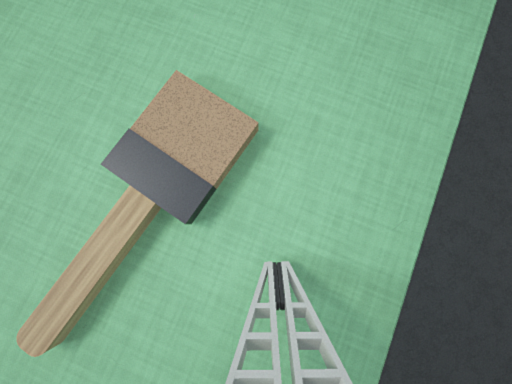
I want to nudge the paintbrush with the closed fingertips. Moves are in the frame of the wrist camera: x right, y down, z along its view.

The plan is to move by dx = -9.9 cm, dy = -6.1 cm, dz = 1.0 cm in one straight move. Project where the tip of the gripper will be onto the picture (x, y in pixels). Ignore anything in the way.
(111, 159)

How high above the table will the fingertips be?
0.5 cm

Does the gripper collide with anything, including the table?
Yes.
